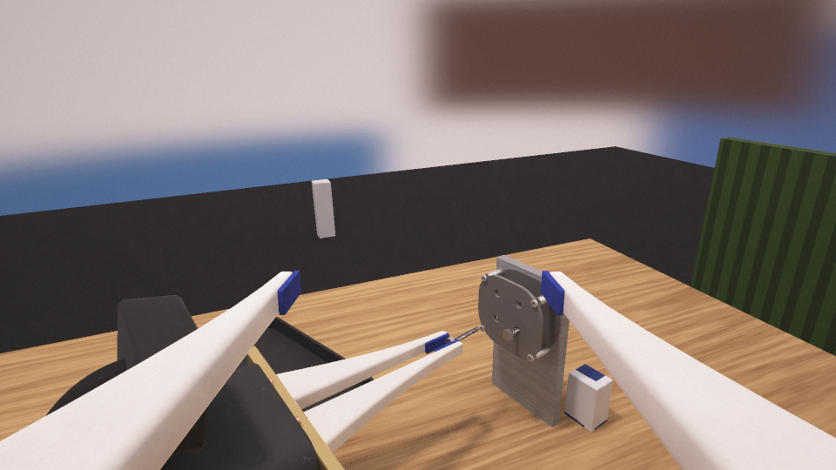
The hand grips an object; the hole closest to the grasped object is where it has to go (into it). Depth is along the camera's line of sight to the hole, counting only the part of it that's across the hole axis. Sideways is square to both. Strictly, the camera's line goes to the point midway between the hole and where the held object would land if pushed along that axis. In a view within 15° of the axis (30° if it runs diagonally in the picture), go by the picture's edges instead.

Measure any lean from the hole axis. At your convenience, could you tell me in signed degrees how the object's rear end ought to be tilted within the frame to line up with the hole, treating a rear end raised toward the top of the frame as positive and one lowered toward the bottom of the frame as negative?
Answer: +3°
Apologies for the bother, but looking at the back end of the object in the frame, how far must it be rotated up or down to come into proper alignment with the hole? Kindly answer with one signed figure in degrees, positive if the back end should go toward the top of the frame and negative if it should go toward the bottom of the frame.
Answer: +3°
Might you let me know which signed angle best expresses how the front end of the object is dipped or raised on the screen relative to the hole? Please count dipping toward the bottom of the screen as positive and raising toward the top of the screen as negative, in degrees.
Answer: -3°
